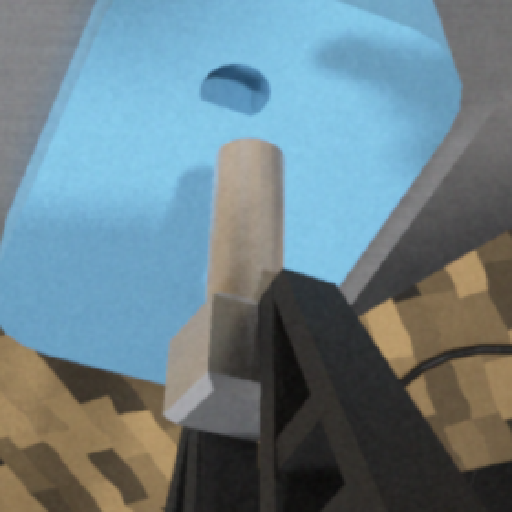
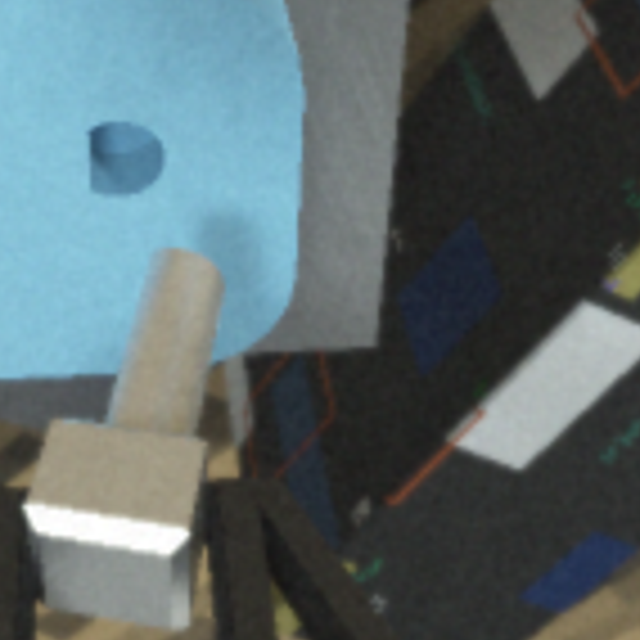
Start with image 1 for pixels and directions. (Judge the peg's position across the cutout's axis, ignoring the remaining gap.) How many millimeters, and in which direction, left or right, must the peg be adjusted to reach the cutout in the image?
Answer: 1 mm, left
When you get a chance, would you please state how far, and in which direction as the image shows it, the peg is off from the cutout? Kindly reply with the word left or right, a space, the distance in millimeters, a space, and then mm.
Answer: right 1 mm
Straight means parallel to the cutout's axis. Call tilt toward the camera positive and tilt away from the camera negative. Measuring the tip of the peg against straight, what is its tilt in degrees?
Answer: +13°
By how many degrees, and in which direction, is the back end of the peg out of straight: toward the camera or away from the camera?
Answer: 13°, away from the camera
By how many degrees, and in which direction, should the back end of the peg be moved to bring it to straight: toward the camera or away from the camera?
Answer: 13°, toward the camera
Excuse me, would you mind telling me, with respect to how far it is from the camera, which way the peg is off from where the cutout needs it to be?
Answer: Too near the camera
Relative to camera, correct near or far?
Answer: Far
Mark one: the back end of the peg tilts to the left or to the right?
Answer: left
